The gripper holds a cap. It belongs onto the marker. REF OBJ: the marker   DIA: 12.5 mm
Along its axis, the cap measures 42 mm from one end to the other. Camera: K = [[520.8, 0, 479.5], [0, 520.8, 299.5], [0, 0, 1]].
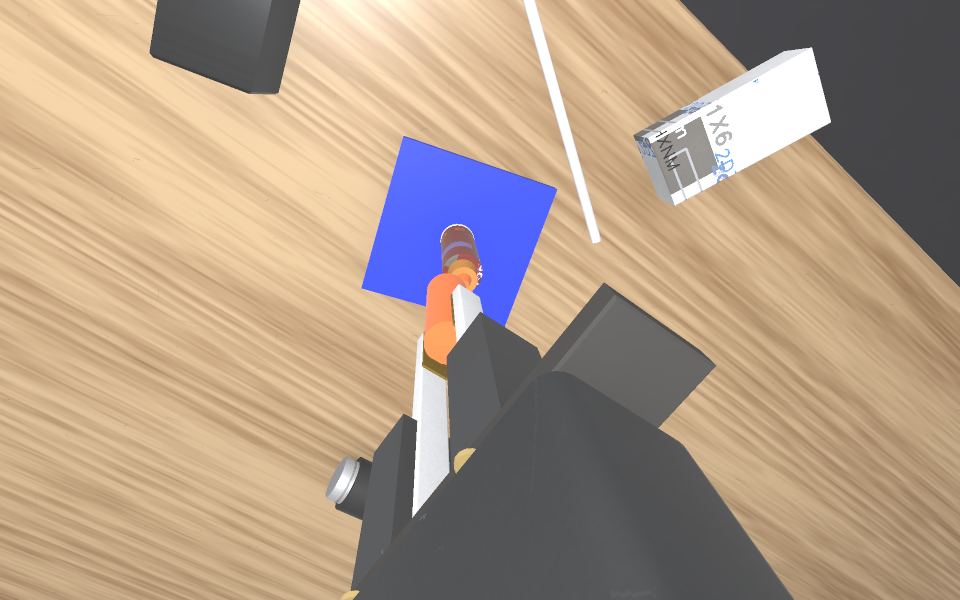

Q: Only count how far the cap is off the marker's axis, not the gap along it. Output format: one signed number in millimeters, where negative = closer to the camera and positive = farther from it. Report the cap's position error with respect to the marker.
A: 1.7
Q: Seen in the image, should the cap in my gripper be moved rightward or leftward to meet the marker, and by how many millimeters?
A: Rightward, 7.0 mm
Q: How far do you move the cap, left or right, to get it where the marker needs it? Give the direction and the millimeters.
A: 7.0 mm right
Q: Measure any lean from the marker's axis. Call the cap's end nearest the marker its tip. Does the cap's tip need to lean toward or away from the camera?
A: It needs to lean away from the camera.
